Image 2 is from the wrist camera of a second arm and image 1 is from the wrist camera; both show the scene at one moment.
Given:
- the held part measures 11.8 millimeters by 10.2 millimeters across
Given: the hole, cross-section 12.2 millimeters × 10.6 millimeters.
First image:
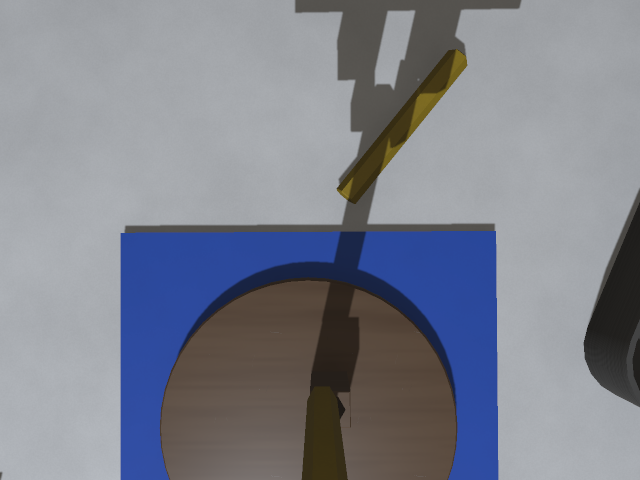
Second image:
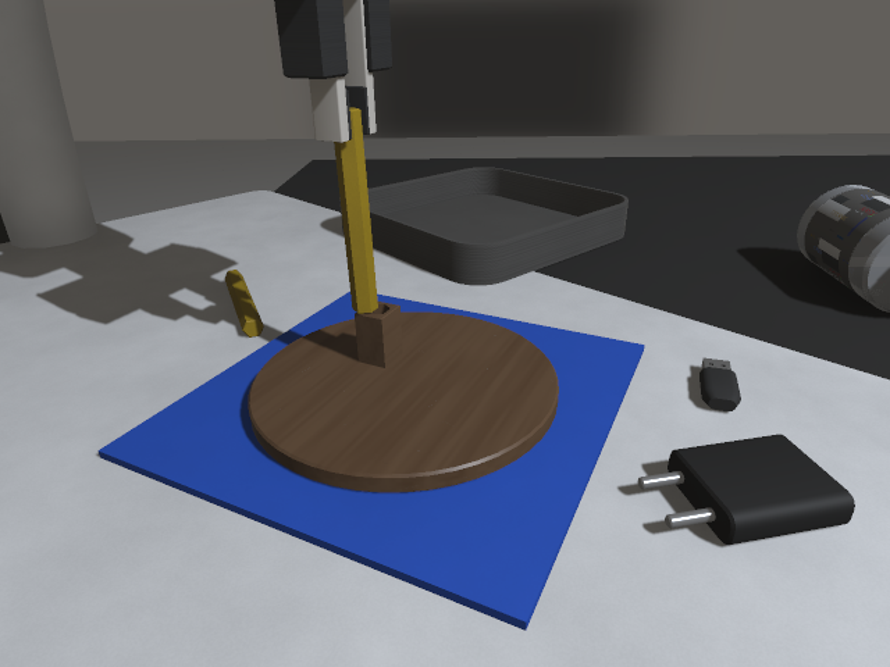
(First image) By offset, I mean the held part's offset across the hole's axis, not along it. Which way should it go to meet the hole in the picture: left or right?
Right
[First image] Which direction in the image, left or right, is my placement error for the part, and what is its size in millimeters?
Left, 3.1 mm
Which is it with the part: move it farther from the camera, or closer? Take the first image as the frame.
Move it farther from the camera, 4.5 mm.
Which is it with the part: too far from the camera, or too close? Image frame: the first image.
Too close to the camera, 4.5 mm.
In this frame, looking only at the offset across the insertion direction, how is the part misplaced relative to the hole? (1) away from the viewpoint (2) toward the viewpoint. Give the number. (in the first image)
2
